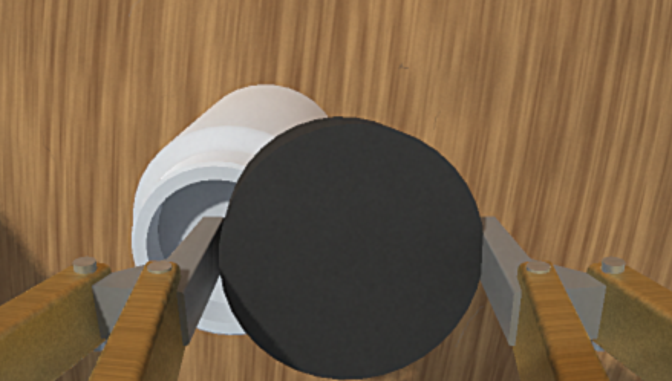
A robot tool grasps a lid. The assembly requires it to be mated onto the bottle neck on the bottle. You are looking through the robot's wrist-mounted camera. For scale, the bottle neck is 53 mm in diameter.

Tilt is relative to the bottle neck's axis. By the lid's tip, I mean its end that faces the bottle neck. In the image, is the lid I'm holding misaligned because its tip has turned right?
No
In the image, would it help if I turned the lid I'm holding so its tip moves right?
Yes
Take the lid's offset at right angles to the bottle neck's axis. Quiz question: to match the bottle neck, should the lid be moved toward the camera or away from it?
Away from it
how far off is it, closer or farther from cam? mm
closer, 20 mm
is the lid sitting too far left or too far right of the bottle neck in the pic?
too far right
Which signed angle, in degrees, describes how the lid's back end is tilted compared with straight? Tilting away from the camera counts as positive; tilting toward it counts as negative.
-10°
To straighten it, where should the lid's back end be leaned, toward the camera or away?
It should be leaned away from the camera.
